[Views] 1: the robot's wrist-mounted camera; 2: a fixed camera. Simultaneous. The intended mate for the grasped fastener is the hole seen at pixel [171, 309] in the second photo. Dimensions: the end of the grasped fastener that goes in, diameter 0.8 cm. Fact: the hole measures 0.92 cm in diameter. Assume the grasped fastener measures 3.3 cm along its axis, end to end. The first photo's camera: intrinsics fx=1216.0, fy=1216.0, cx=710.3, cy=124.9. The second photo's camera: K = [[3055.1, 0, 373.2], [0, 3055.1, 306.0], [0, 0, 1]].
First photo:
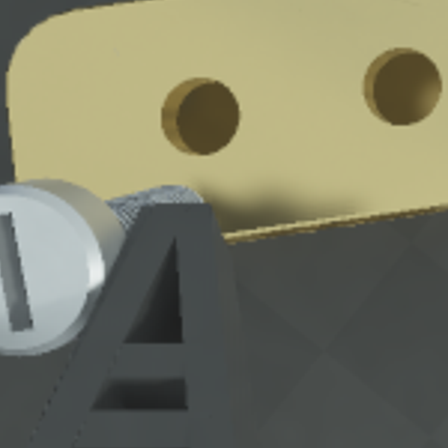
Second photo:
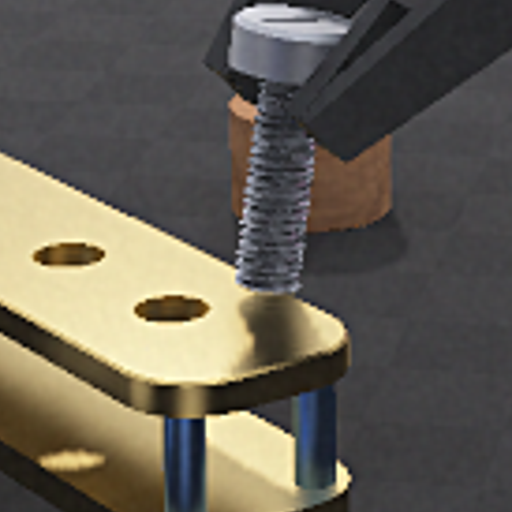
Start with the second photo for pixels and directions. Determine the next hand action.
Tilt the grasped fastener's tail end 8° to the left and 3° toward the viewer, pivoting on its leading end. Shift the grasped fastener 11.4 mm to the left and 3.2 mm toward the viewer. Then push it straight in.
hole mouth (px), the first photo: [200, 116]
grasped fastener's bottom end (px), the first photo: [176, 217]
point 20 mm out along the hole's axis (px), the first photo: [117, 100]
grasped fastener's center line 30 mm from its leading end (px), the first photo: [28, 267]
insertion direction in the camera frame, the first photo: [-0.01, 0.07, 1.00]
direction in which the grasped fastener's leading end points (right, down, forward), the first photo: [0.00, -0.07, 1.00]
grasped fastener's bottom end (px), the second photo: [266, 285]
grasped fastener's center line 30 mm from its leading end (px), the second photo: [296, 41]
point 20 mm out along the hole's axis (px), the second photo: [167, 148]
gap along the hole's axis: 1.5 mm
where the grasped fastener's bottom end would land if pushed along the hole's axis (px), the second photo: [266, 297]
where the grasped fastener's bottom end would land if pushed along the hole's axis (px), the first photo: [181, 217]
